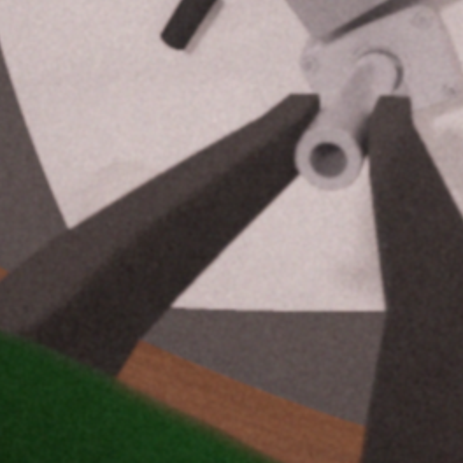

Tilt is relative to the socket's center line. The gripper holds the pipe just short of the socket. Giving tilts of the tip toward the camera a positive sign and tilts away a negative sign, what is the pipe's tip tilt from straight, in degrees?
-10°

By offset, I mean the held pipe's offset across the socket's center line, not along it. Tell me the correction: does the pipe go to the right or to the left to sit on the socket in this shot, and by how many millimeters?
To the right, 1.6 millimeters

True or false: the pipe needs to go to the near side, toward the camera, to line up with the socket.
False

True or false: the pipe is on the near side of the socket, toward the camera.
True

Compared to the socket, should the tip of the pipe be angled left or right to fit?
Left.
